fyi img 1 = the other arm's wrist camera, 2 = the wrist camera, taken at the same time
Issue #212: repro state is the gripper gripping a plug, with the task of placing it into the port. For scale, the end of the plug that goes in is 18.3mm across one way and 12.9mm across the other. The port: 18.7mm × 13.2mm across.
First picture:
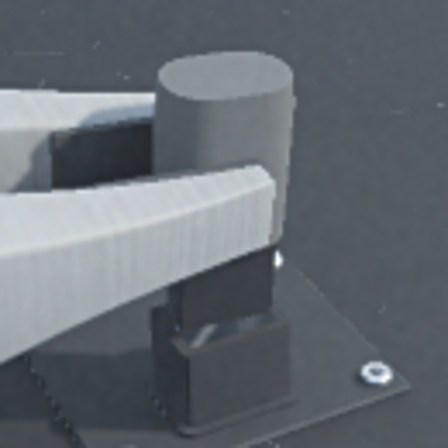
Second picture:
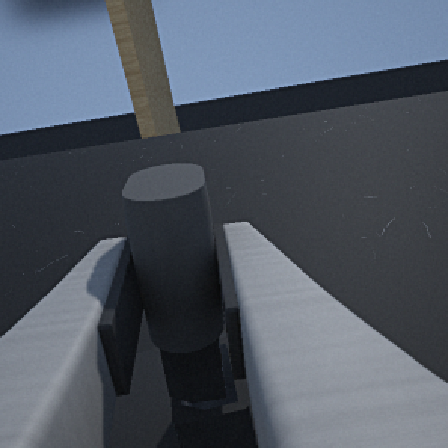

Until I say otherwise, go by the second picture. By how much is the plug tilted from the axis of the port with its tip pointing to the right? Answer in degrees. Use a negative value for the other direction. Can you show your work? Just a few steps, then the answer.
Tip at (196,372)
30 mm back along its center line: (179,265)
If it were straight, that would be at (168,272)
The difference has a component of 11.4 px to the right
At about 4.75 px/mm, that's 11.4 / 4.75 = 2.4 mm
Its upper end leans asin(2.4 / 30) = 5° that way, so its tip points to the left
So: -5

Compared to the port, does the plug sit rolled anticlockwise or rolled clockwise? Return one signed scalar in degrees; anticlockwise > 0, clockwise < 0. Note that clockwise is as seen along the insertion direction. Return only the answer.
-3

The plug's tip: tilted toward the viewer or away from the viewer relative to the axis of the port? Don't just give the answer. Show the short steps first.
If it were straight, the plug would be seen about 44° from end-on
It's seen about 47° from end-on
Its upper end leans 47 - 44 = 3° away from the viewer, so its tip points toward the viewer
So: Toward

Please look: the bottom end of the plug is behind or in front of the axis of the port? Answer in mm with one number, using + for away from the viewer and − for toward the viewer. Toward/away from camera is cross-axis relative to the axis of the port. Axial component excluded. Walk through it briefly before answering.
The second picture: tip at (196,372), port at (205,376)
The first picture: tip at (214,302), port at (220,316)
Let g be the gap along the axis, d the offset away from the second picture's camera, and s the offset to the right in the second picture
s ≈ -1.9 mm
In the second picture it looks 1.3 mm out along the axis: 0.68 g + 0.73 d + 0.01 s = 1.3
In the first picture it looks -1.0 mm across the axis (right is positive): 0.86 d + 0.51 s = -1.0
Solving: g = 2.0 mm, d = 0.0 mm
So: 0.0
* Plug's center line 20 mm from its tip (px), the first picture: (218,217)
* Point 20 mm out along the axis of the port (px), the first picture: (216,229)
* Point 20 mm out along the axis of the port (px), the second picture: (189,313)
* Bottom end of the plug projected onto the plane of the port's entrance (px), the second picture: (198,378)
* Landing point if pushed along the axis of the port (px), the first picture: (214,311)
